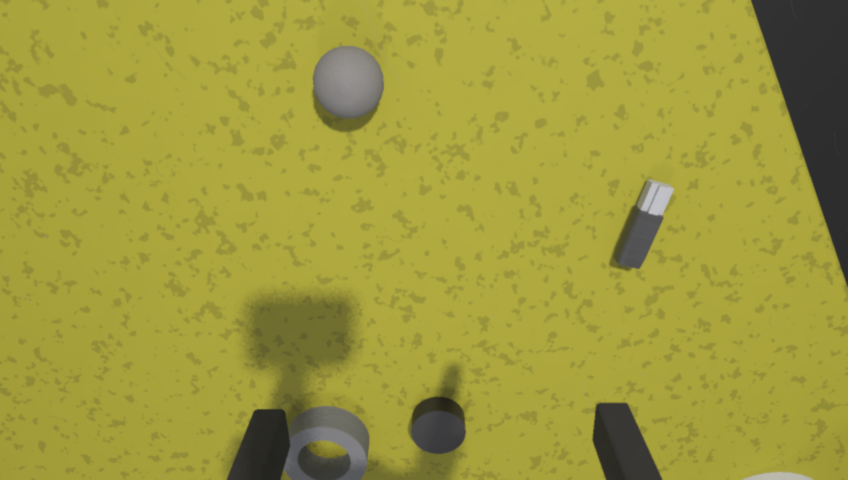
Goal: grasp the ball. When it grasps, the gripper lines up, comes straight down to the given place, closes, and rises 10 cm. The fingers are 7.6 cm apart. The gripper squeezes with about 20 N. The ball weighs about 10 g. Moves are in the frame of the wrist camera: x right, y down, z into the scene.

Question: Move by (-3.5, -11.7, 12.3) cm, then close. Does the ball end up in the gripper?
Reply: Yes
